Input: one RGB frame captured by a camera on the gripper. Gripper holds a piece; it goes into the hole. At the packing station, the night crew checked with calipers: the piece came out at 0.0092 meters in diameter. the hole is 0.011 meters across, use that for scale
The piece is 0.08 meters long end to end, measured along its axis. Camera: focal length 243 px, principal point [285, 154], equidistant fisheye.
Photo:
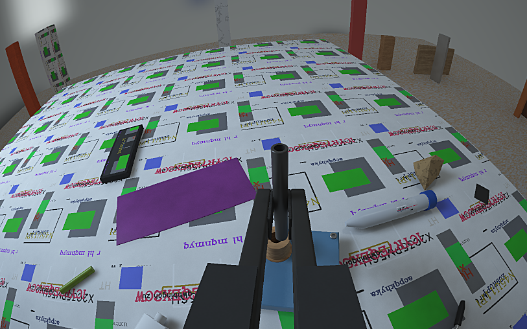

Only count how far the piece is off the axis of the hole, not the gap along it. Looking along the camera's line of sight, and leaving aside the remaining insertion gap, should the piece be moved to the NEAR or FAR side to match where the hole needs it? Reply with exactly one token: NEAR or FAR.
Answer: FAR

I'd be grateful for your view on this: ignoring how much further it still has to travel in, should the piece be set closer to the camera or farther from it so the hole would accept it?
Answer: farther

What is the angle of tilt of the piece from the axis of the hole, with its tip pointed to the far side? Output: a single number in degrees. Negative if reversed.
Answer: -2

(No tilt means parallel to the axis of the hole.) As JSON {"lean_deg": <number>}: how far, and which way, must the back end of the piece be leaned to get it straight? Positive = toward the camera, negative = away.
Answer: {"lean_deg": 2}
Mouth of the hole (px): [276, 237]
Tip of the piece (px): [281, 235]
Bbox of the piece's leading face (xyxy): [275, 230, 287, 241]
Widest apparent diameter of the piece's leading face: 12 px
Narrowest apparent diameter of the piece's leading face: 10 px
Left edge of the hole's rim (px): [269, 237]
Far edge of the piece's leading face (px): [281, 230]
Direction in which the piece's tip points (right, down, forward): [0.00, 0.80, 0.60]
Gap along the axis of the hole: 15 mm
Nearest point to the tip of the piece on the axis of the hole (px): [275, 226]
